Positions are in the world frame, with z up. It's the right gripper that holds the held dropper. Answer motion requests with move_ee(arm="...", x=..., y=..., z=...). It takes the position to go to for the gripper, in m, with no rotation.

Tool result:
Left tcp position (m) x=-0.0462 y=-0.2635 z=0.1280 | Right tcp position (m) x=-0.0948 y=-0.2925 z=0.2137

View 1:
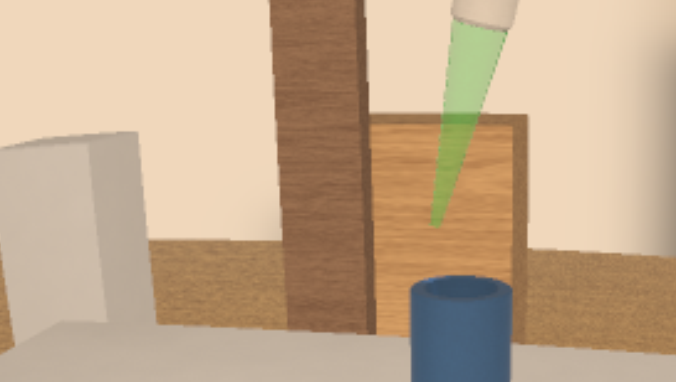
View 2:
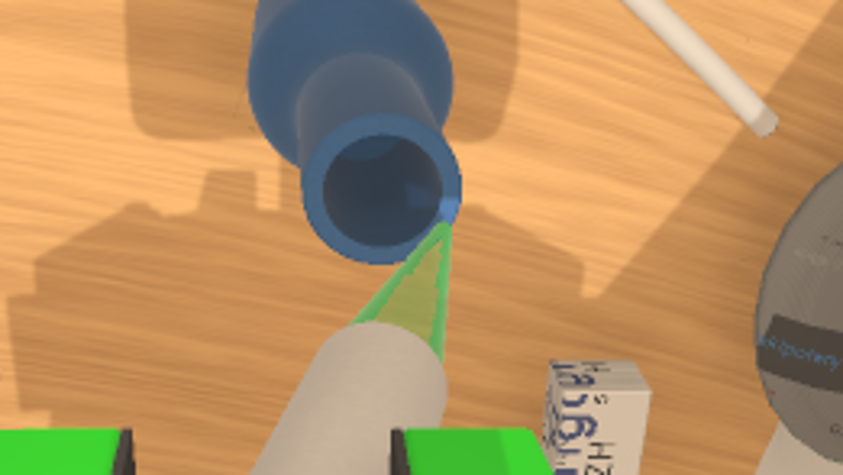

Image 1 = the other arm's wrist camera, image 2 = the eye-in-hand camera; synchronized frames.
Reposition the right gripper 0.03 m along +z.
move_ee(arm="right", x=-0.0948, y=-0.2925, z=0.2437)
